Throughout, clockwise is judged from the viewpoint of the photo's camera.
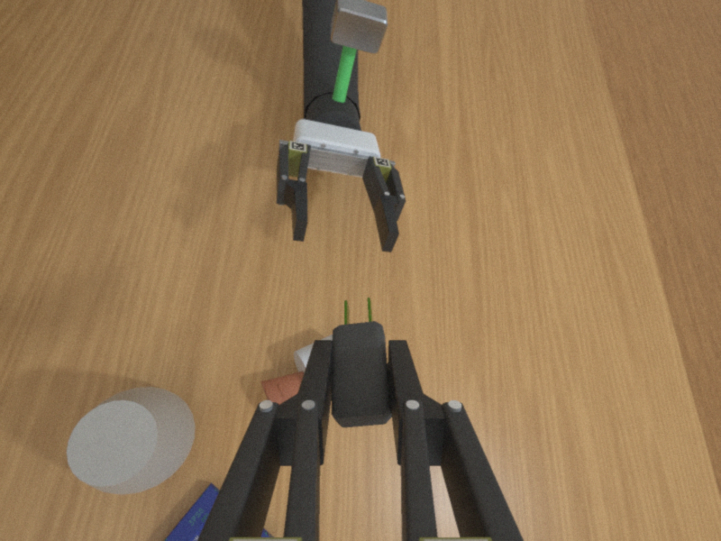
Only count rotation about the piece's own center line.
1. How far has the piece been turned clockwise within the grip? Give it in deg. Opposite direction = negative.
-9
